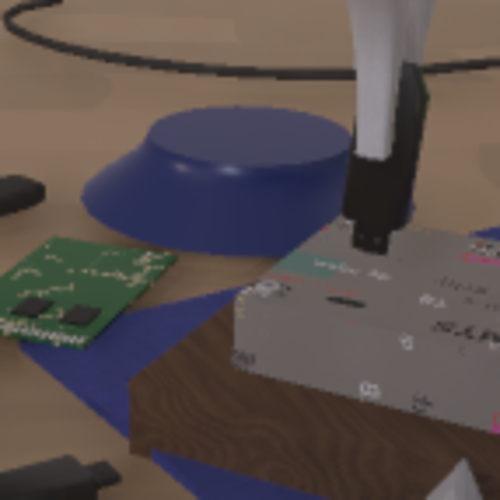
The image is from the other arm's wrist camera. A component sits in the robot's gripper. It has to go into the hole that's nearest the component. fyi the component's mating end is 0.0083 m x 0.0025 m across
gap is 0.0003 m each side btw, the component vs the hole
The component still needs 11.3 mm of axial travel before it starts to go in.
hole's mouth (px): (346, 301)
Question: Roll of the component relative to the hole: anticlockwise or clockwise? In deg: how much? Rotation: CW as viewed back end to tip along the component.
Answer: Hard to tell from this view: probably between 32° clockwise and 11° anticlockwise. A closer look or another angle would help.
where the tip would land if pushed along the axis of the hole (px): (364, 298)
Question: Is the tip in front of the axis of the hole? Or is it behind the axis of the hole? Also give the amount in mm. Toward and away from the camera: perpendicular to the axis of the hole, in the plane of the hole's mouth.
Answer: behind, 2 mm
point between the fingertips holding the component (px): (382, 149)
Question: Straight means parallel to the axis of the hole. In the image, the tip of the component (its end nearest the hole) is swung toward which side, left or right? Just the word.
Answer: left
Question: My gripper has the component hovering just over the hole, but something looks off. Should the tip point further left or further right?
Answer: Further right.
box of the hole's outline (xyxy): [326, 296, 366, 307]
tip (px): (368, 250)
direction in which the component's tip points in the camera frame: [-0.10, 0.88, 0.47]
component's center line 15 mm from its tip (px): (379, 185)
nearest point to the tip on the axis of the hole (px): (349, 253)
